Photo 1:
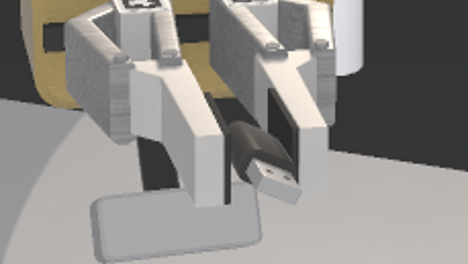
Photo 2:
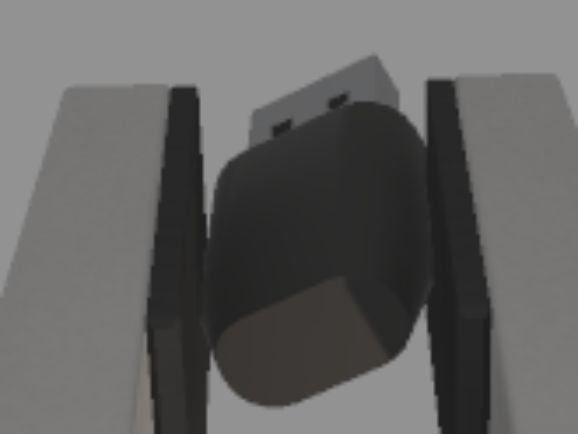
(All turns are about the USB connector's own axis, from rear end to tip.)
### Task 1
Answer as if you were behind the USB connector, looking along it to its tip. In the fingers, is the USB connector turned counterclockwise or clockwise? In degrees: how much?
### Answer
28 deg counterclockwise

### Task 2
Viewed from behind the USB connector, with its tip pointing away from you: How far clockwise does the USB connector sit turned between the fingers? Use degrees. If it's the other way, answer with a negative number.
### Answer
-28

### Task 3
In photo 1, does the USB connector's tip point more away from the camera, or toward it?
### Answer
toward

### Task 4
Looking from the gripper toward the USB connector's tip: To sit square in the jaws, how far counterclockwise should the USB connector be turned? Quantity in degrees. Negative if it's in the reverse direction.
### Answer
-28

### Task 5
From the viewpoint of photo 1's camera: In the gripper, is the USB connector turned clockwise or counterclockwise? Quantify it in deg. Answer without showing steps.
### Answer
28 deg clockwise
